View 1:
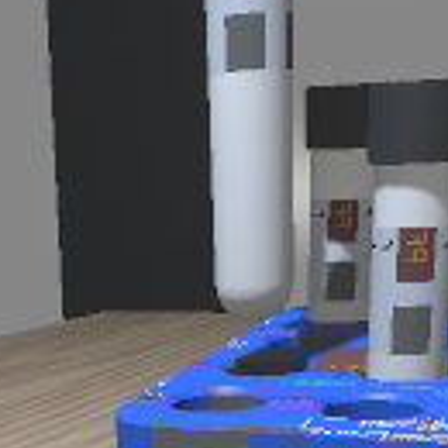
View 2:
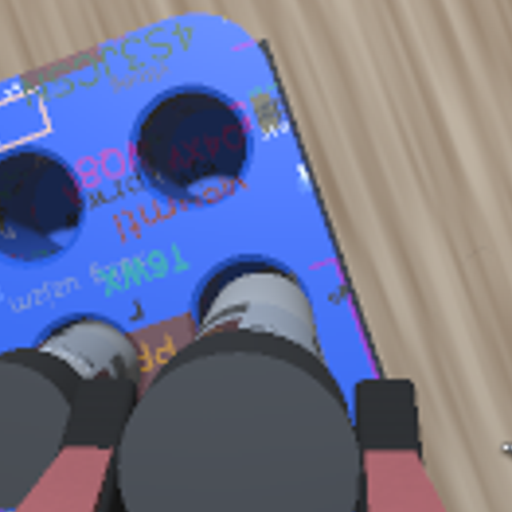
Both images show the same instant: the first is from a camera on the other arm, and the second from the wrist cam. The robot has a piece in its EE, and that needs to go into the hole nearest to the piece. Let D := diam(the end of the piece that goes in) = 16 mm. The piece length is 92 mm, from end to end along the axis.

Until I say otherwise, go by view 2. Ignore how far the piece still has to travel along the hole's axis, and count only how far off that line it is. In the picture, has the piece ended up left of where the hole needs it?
No
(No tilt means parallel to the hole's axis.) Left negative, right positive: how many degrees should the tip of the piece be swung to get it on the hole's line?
2°
